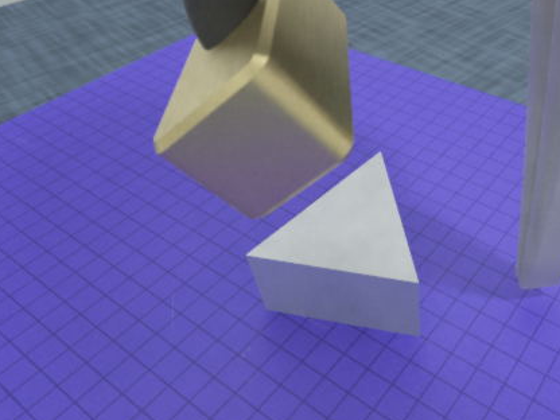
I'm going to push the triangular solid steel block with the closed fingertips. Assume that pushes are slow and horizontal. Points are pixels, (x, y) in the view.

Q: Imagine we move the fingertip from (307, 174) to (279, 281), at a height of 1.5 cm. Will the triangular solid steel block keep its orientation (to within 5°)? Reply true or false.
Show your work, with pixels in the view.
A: In the view, it goes mostly down.
The center of mass is at (354, 252).
The push's line passes left of the center of mass.
Pushing down, left of the center of mass, turns it counterclockwise.
Answer: false
